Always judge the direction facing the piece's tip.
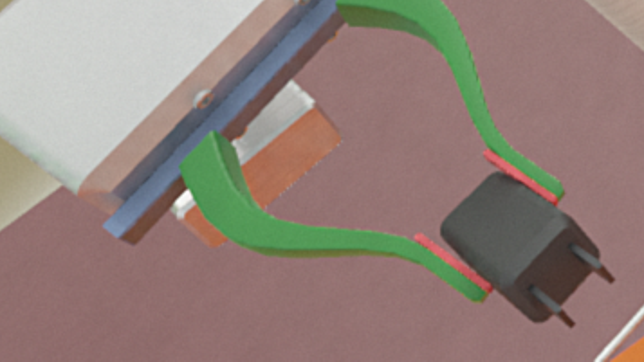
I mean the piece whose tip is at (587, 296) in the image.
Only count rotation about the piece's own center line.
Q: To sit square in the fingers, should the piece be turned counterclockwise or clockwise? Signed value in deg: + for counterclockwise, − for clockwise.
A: 5.5
